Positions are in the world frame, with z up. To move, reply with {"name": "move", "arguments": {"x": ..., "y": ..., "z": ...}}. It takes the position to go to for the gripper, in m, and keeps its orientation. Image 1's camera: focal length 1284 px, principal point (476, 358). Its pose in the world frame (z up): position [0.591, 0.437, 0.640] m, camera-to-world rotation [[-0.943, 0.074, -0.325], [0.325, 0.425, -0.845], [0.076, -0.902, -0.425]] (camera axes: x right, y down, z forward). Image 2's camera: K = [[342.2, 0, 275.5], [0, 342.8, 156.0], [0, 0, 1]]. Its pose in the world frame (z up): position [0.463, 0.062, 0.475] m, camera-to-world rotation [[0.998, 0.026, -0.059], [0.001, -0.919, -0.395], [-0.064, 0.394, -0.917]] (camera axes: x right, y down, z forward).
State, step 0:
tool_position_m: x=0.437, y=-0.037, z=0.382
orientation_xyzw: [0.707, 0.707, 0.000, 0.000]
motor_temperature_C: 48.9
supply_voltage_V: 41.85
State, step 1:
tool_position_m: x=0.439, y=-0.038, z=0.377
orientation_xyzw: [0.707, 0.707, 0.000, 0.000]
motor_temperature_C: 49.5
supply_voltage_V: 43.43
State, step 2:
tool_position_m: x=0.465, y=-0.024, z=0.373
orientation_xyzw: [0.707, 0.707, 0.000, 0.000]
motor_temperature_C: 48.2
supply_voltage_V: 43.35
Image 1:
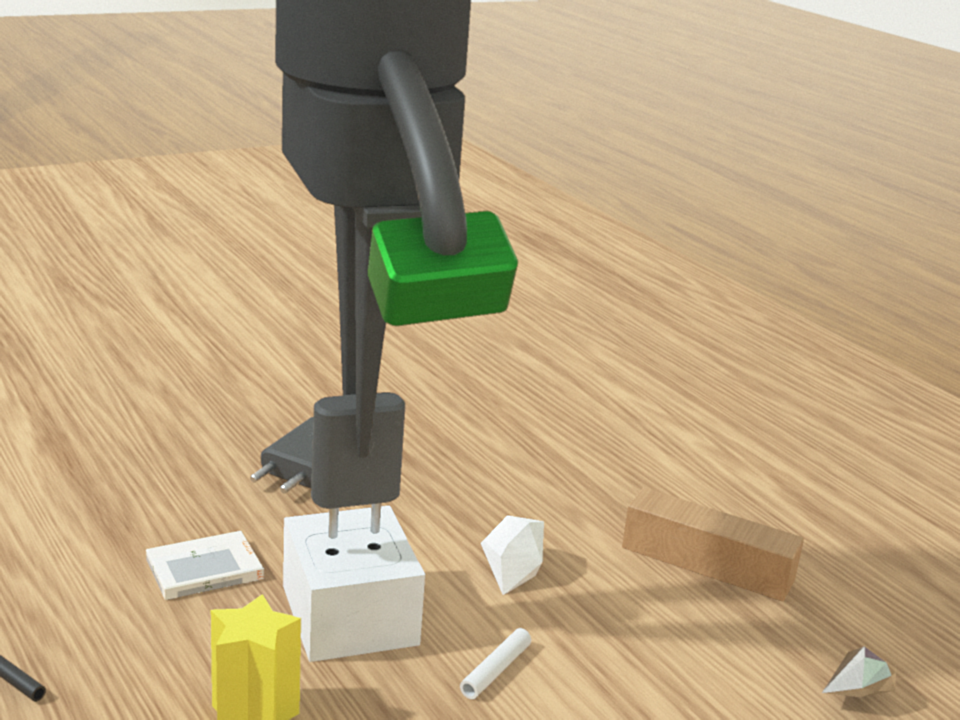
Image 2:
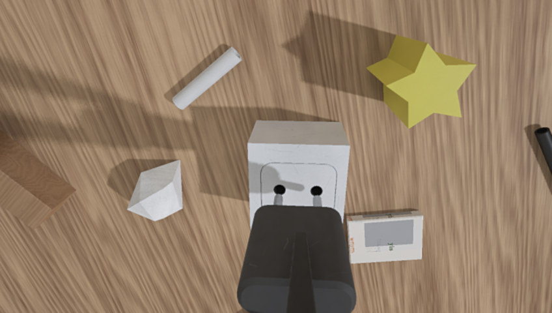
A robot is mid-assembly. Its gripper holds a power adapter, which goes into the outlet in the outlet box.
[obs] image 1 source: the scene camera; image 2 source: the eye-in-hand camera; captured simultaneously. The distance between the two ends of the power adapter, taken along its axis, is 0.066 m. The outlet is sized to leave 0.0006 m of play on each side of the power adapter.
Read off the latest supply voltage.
43.35 V
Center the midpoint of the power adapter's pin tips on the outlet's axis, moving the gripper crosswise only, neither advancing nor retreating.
{"name": "move", "arguments": {"x": 0.465, "y": -0.024, "z": 0.373}}
